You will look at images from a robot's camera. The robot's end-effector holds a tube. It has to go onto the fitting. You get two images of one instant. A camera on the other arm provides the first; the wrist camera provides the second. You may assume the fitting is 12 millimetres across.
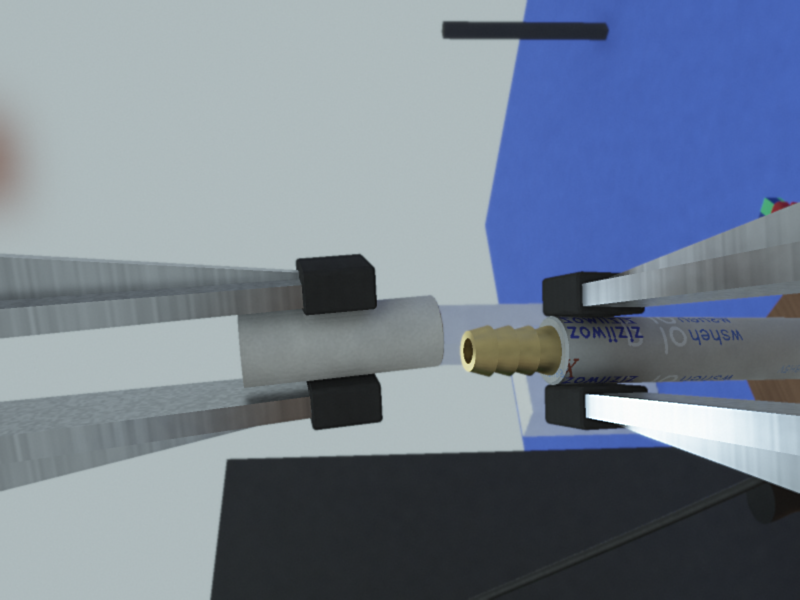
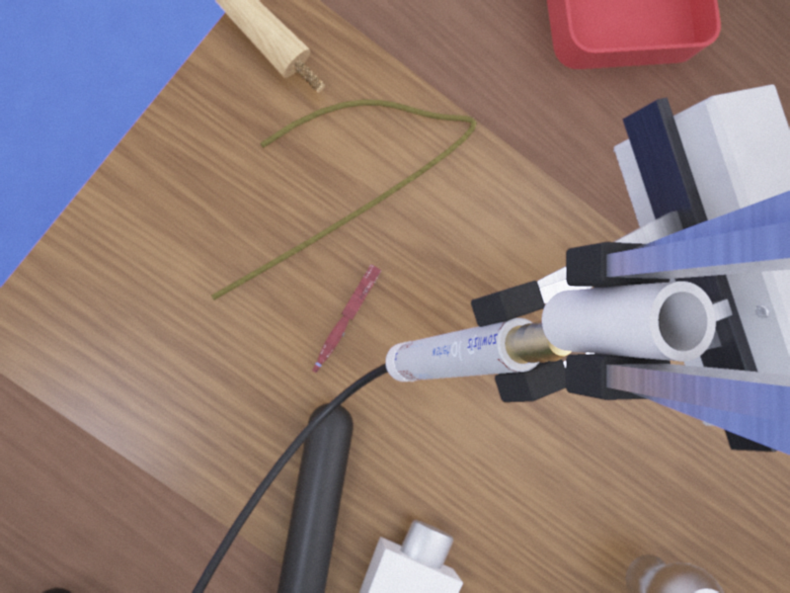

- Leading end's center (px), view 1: x=434, y=330
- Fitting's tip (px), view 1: x=467, y=351
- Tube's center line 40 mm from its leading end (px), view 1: x=256, y=348
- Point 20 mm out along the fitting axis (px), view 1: x=383, y=351
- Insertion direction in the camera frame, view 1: [0.96, 0.01, 0.28]
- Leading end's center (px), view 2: x=569, y=320
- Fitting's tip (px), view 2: x=561, y=338
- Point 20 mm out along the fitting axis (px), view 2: x=607, y=331
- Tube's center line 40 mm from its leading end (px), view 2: x=671, y=321
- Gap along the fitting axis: 8 mm
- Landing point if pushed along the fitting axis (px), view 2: x=552, y=323
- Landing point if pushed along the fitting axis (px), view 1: x=465, y=330
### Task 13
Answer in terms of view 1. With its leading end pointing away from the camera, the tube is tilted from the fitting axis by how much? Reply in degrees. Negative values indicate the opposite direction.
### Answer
-5
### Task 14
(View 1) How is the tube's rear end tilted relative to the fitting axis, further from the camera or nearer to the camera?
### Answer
Further
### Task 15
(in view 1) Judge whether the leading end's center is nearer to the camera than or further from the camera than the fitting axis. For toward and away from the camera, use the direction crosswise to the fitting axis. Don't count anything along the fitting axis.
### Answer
Further
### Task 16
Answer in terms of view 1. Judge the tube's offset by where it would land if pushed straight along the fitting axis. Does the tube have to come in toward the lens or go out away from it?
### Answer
in
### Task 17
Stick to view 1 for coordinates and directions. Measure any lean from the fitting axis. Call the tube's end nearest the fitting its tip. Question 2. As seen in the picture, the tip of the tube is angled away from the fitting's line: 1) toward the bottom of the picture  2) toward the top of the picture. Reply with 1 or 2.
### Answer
2
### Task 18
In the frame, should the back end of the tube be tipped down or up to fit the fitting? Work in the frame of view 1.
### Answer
up
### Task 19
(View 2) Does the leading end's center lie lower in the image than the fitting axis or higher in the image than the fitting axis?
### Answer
Higher
